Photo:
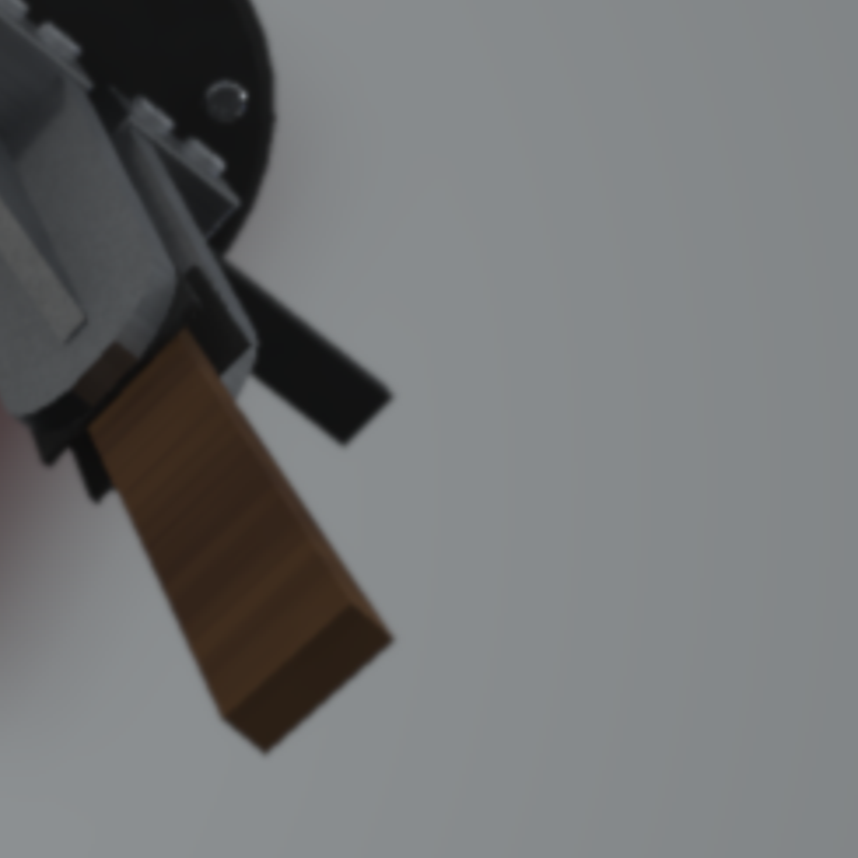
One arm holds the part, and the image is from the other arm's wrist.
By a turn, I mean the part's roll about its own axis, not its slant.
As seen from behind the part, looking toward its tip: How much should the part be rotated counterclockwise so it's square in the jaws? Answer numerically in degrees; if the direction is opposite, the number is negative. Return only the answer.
-2.5
